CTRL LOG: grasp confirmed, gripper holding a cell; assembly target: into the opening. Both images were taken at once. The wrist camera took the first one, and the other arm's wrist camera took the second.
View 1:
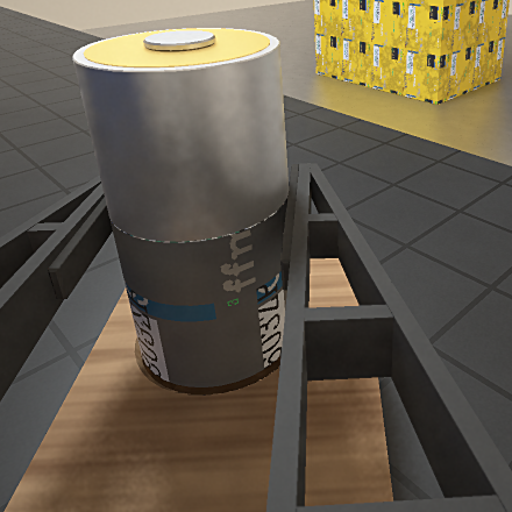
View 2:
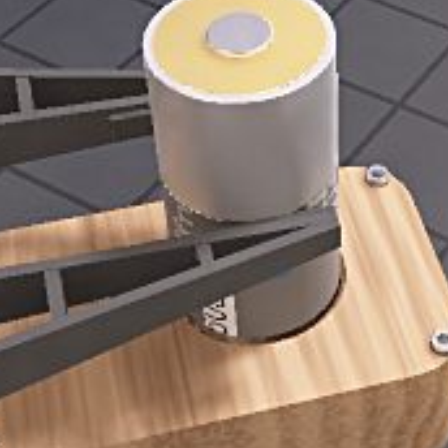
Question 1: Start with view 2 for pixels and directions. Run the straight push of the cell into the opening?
Yes. It's lined up and straight, so push it straight in.
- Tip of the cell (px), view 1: (221, 327)
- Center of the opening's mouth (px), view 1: (222, 327)
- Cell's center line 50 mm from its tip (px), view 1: (189, 107)
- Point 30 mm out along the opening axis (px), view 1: (204, 206)
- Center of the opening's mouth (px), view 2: (257, 275)
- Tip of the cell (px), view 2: (257, 274)
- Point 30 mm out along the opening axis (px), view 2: (250, 168)
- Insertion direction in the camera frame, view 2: [-0.03, 0.74, 0.67]
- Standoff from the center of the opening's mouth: 0 mm
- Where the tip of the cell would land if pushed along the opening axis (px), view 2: (258, 274)
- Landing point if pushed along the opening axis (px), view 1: (221, 327)
